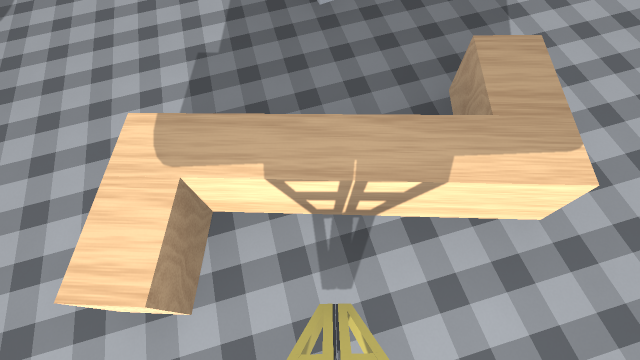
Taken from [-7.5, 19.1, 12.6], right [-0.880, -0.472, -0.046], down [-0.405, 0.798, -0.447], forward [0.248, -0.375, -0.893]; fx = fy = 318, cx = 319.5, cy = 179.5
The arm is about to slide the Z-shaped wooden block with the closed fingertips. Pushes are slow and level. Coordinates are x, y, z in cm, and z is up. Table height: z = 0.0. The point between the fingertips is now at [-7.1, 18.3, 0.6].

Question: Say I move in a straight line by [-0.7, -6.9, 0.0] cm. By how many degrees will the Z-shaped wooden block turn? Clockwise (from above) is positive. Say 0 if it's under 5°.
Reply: -13

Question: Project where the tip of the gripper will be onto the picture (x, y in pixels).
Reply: [422, 164]

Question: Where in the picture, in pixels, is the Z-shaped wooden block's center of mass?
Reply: [339, 167]

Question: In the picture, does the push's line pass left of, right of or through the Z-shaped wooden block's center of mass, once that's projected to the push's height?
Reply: Right of it

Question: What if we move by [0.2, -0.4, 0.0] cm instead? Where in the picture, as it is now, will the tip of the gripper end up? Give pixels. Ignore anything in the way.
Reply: [334, 296]
